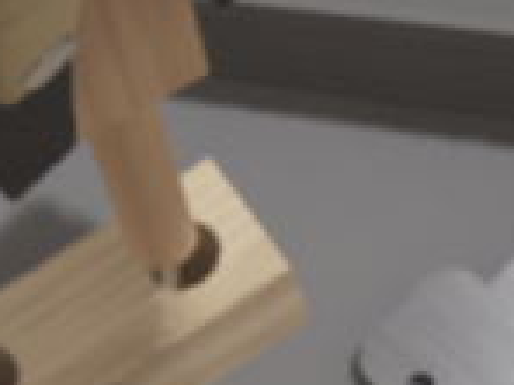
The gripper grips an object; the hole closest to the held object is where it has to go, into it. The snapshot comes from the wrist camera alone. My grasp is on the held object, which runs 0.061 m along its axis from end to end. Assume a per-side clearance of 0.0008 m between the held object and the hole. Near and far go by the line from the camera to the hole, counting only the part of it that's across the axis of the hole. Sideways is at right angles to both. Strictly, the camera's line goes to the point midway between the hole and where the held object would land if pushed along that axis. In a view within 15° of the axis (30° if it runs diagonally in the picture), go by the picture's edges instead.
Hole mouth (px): (182, 254)
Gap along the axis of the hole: 5.3 mm
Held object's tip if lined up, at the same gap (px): (172, 237)
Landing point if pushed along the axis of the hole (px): (173, 257)
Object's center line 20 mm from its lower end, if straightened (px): (118, 167)

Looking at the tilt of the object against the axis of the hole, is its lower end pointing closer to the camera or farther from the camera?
Closer

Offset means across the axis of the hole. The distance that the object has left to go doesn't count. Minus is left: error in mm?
-1.3 mm

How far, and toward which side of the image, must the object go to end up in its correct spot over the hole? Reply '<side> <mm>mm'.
right 1.3mm

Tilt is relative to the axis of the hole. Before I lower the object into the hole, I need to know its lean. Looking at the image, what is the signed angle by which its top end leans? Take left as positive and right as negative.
-8°

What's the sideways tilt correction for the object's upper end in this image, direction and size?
Left, 8°
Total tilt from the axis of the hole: 10 deg
